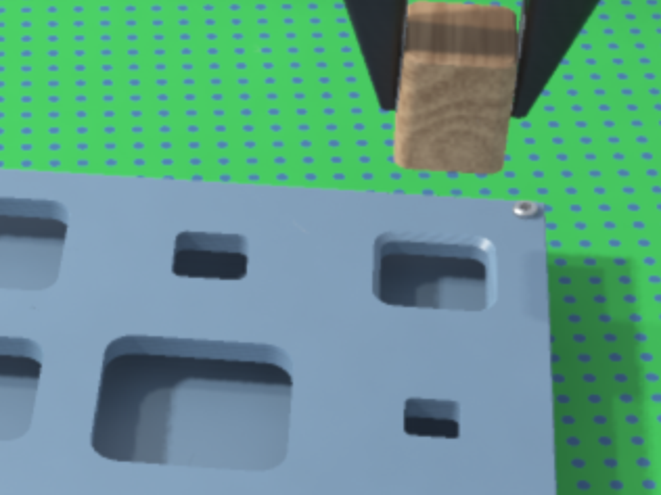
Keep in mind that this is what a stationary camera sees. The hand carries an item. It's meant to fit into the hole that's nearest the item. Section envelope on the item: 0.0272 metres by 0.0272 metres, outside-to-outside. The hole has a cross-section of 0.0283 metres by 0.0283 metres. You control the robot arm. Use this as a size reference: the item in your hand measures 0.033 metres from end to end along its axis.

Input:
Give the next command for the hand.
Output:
It's lined up and straight, so slide it straight in.
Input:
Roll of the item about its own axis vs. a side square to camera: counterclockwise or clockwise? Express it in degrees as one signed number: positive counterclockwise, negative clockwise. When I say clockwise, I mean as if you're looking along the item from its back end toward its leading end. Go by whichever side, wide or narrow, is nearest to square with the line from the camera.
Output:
4
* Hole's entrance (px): (434, 270)
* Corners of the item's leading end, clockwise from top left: (398, 110), (498, 116), (499, 175), (396, 168)
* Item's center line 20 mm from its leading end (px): (456, 76)
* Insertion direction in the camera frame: [0.01, 0.76, 0.65]
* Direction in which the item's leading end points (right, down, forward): [0.01, 0.76, 0.65]
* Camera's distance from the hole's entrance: 69.6 cm
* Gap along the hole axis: 41.6 mm
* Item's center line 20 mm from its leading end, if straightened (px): (455, 76)
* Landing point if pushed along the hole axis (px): (434, 271)
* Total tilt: 0°
